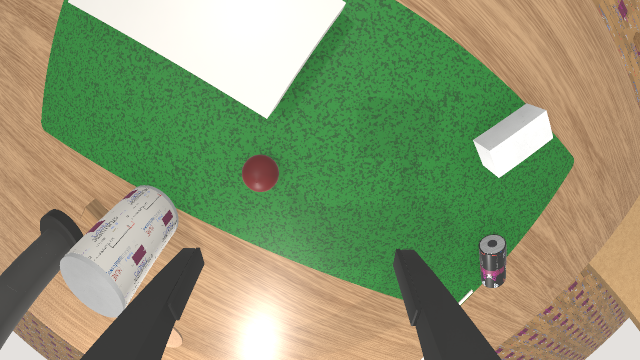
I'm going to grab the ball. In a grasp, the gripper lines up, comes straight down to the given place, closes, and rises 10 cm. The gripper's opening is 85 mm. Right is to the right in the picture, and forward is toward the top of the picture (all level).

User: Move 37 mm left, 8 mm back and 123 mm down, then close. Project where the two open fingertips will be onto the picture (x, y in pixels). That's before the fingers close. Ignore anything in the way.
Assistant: (214, 168) and (313, 167)

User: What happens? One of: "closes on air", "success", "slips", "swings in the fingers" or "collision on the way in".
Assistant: success
